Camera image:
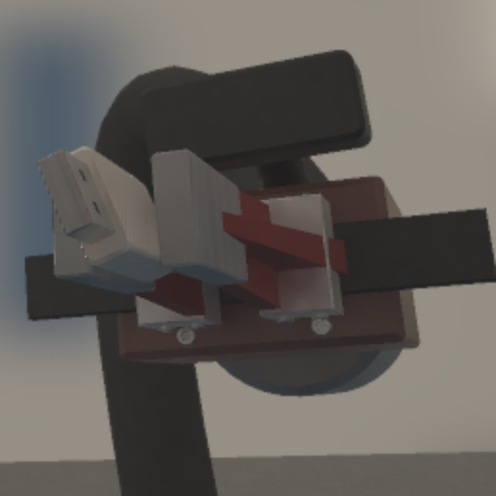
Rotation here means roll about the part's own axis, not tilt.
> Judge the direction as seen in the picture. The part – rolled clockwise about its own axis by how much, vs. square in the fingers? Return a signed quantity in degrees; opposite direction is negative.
-19
